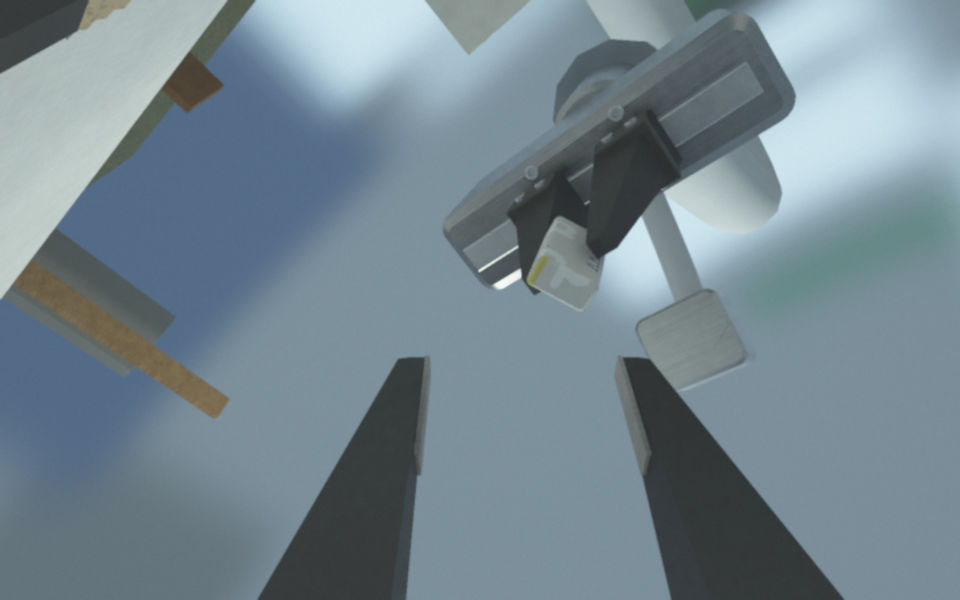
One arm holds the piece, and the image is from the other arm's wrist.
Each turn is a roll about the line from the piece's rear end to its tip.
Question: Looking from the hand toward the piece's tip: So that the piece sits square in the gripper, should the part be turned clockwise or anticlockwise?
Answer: Anticlockwise
